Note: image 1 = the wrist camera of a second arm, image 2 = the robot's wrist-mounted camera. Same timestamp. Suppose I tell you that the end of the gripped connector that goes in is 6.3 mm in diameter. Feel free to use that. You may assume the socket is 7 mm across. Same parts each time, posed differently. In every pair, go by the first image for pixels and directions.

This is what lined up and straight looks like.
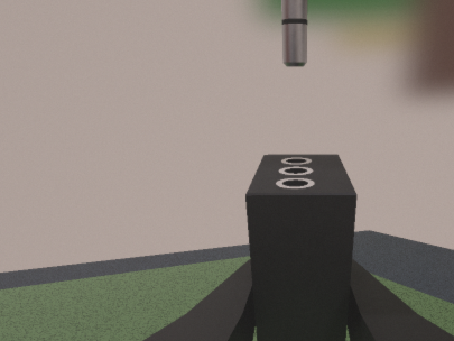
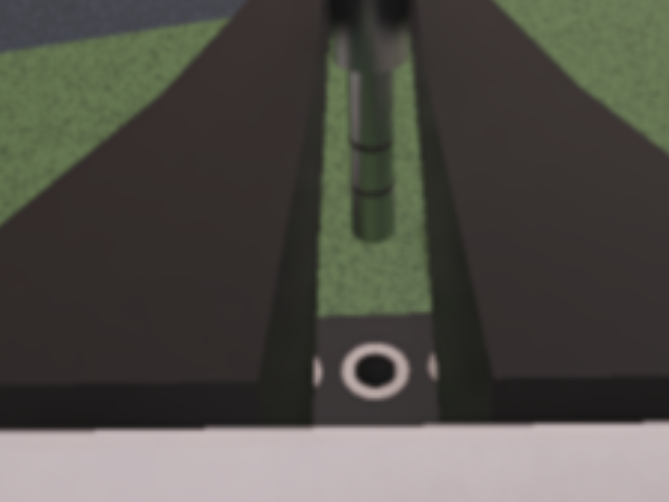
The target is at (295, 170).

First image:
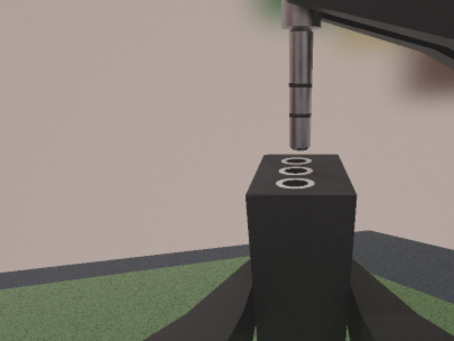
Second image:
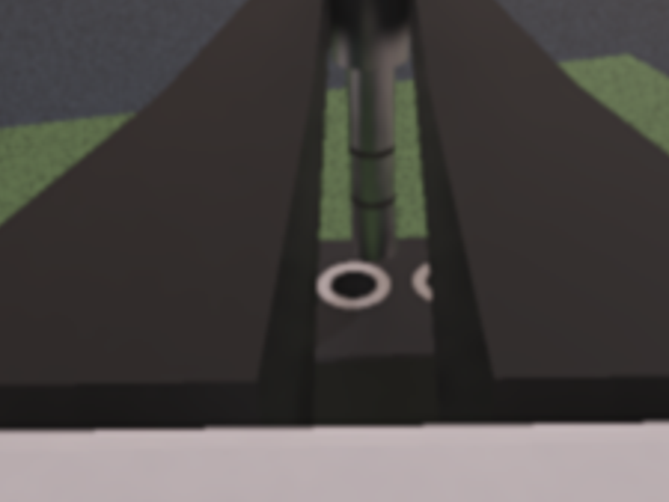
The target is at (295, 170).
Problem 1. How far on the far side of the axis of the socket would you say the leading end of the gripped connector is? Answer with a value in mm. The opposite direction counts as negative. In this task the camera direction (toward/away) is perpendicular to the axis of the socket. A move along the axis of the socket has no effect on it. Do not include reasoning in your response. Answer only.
2.9
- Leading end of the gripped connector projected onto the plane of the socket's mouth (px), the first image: (299, 168)

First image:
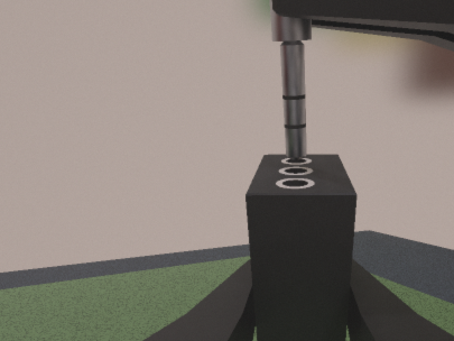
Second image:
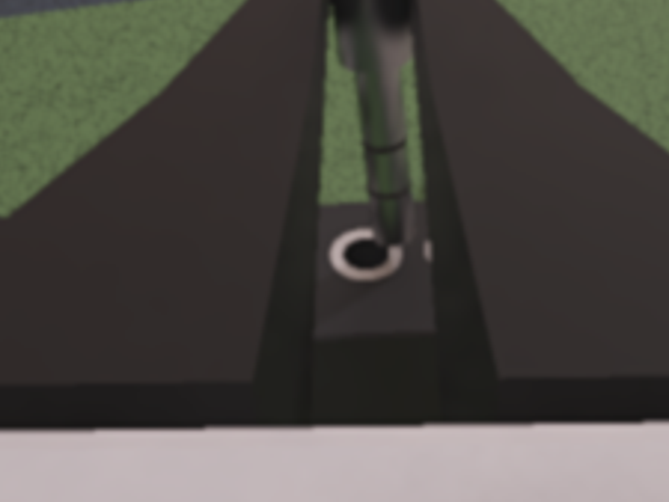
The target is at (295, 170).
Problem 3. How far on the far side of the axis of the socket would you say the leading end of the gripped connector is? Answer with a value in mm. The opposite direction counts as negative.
4.1
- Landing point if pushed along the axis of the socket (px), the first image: (296, 167)

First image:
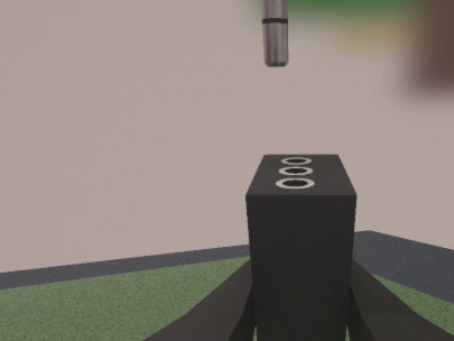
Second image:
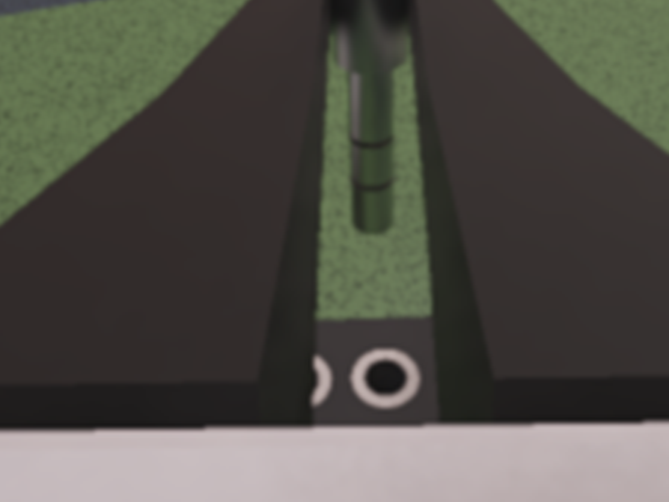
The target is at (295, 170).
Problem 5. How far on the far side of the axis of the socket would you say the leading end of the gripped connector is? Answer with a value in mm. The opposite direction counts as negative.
-1.3
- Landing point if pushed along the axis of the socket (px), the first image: (279, 172)
